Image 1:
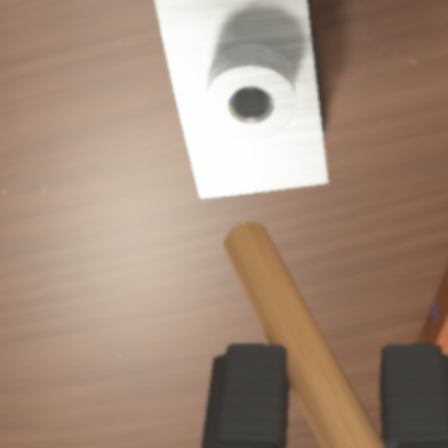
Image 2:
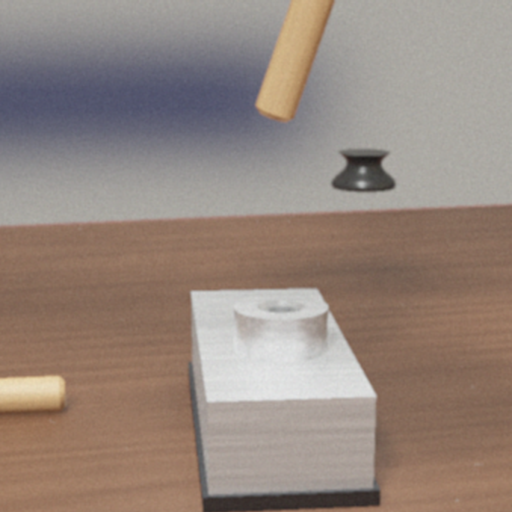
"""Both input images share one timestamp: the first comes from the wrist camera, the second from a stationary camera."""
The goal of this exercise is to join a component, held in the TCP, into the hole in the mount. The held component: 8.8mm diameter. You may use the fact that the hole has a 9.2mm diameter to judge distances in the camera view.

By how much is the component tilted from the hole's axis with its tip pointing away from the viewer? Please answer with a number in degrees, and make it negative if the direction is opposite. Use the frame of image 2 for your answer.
3
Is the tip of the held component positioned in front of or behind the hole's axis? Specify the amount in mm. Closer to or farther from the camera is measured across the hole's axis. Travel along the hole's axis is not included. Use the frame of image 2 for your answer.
0.0 mm
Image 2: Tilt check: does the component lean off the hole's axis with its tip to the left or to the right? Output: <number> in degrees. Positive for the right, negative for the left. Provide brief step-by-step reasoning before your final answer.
Tip at (273, 116)
20 mm back along its center line: (303, 28)
If it were straight, that would be at (273, 22)
The difference has a component of 30.6 px to the right
At about 4.68 px/mm, that's 30.6 / 4.68 = 6.5 mm
Its rear end leans asin(6.5 / 20) = 19° that way, so its tip points to the left
=> -19
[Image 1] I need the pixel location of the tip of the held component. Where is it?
(243, 234)
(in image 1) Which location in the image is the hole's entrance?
(250, 105)
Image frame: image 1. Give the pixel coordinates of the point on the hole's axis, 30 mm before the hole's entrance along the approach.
(252, 190)
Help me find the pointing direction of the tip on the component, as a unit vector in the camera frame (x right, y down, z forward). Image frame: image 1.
[-0.42, -0.53, 0.74]
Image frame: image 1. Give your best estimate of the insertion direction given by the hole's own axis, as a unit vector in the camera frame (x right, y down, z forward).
[-0.10, -0.52, 0.85]
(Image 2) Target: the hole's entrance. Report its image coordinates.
(281, 306)
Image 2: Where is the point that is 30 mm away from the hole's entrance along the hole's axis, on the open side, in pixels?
(281, 176)
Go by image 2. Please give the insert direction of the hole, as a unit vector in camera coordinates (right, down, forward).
[-0.01, 0.95, 0.30]
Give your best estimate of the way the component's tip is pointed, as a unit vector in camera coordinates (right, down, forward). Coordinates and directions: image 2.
[-0.33, 0.88, 0.33]
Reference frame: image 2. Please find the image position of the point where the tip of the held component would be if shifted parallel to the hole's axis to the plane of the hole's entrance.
(272, 306)
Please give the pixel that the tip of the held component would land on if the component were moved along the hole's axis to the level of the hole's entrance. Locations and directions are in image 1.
(242, 105)
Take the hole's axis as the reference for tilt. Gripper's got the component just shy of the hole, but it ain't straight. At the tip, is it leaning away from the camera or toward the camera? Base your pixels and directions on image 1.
Toward
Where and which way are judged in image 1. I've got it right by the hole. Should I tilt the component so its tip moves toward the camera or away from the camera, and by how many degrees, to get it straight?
Tip away from the camera, 3°
